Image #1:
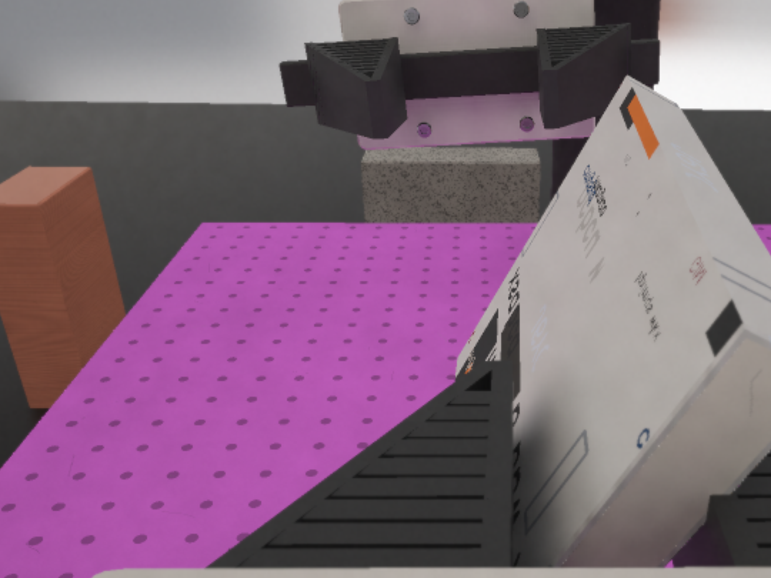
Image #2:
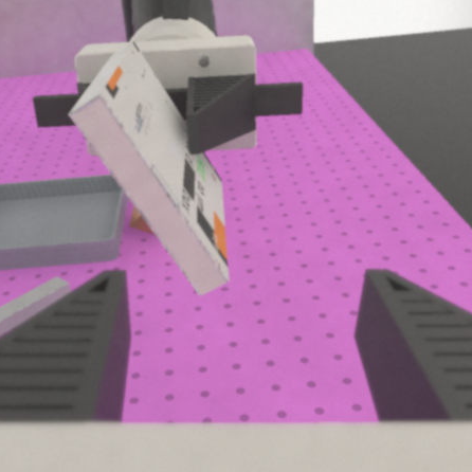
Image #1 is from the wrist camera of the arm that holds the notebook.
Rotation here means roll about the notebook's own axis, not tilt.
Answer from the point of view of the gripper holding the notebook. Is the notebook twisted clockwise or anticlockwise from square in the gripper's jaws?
Clockwise
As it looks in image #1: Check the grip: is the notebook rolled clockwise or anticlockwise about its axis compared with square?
Clockwise
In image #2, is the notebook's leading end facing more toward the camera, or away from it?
Toward
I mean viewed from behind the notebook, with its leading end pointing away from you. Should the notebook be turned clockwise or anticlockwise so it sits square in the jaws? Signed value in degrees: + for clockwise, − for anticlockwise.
-29
